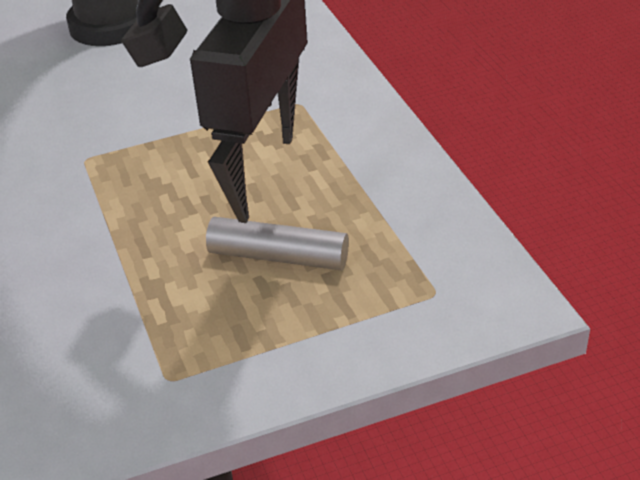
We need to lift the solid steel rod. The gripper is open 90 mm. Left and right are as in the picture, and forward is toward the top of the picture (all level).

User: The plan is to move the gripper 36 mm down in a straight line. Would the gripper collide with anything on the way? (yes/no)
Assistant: no
